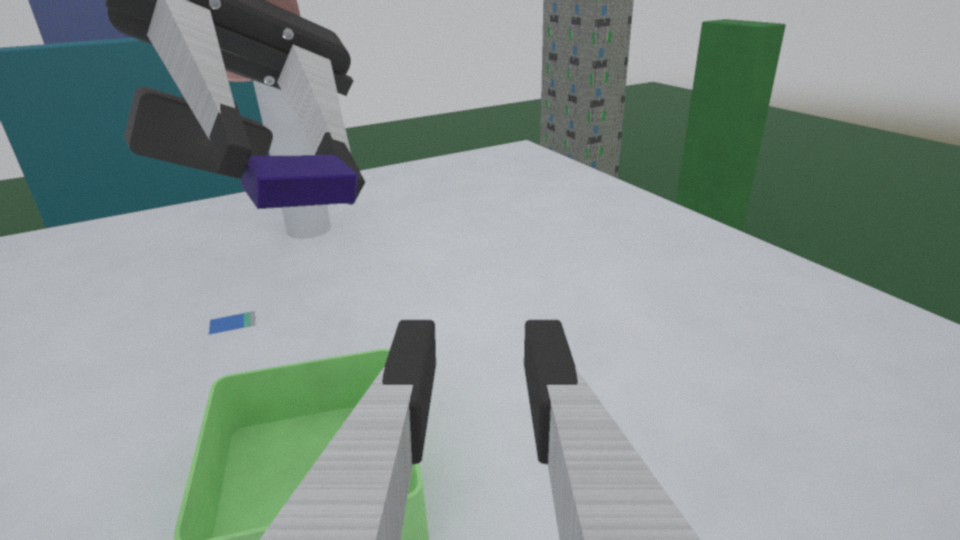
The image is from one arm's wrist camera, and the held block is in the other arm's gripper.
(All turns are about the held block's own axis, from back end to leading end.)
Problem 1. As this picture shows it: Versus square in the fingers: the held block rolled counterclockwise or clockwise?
counterclockwise

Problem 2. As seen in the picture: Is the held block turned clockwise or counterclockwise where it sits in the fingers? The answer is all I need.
counterclockwise
